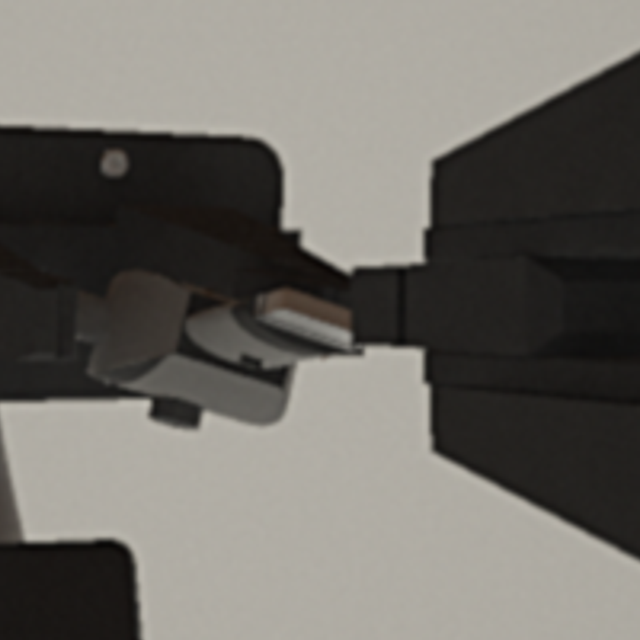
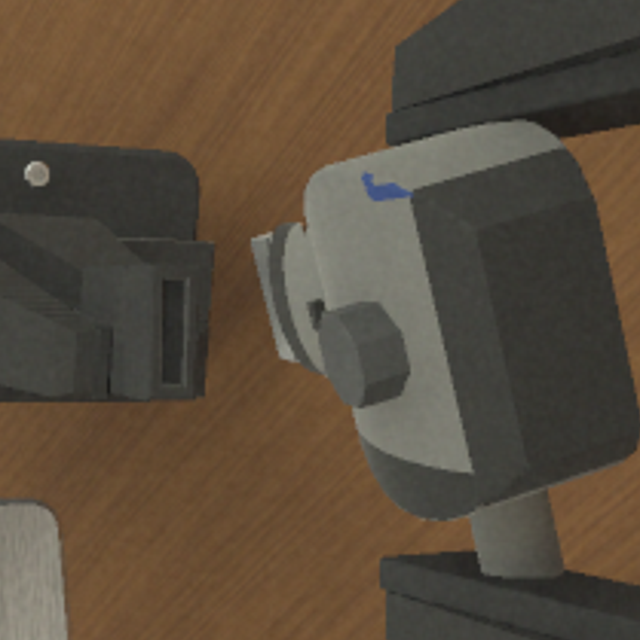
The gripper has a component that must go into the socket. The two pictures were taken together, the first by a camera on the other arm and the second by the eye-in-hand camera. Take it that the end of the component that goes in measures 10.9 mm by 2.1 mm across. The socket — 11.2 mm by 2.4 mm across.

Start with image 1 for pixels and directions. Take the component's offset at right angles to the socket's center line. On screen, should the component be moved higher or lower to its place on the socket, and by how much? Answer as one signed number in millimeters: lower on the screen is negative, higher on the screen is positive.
+0.9 mm
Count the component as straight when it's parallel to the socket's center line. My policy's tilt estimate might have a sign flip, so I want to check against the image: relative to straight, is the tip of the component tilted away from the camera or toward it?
The tip is tilted away from the camera.
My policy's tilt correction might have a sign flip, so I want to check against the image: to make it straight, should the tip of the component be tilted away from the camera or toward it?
The tip should be tilted toward the camera.
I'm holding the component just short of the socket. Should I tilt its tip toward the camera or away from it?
Toward the camera.
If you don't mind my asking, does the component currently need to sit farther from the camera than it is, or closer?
closer
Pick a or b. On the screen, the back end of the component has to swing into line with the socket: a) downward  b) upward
b
